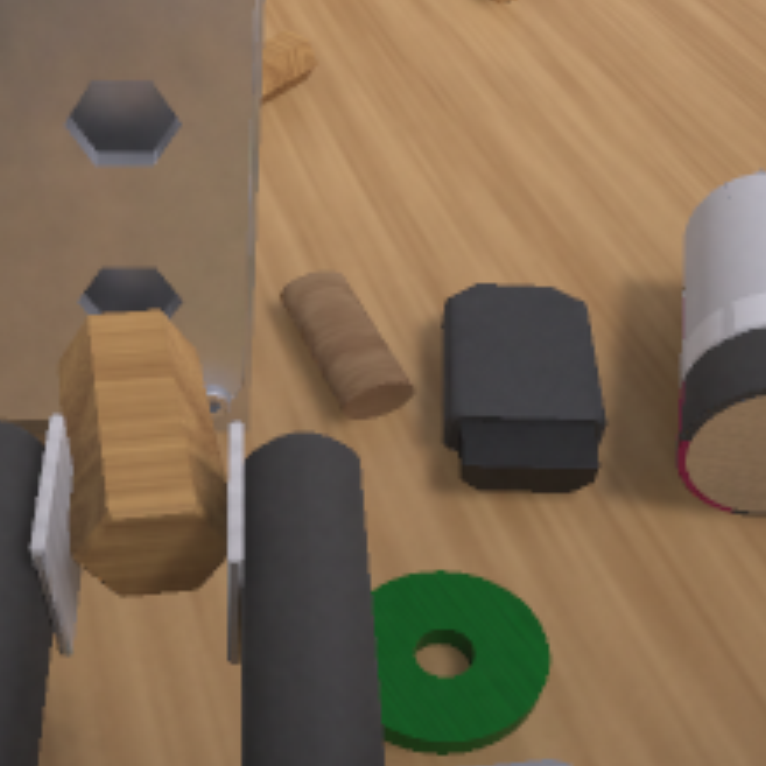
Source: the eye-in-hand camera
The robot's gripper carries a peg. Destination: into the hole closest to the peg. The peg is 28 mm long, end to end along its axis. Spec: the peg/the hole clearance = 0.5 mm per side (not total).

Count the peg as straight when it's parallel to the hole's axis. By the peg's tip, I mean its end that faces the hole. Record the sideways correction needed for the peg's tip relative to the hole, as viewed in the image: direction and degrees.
Right, 5°
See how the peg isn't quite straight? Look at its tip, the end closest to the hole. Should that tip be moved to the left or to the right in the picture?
Right
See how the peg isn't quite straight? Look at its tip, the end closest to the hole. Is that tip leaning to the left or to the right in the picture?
Left
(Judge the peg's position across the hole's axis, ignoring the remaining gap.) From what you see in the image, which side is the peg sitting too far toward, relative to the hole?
The right
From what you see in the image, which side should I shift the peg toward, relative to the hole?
The left
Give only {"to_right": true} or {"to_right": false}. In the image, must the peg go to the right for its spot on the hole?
{"to_right": false}
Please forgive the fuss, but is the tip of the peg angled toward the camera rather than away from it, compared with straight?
No
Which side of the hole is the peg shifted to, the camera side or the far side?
The far side, 3.5 mm.
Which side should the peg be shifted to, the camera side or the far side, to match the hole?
The camera side, 3.5 mm.
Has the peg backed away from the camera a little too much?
Yes
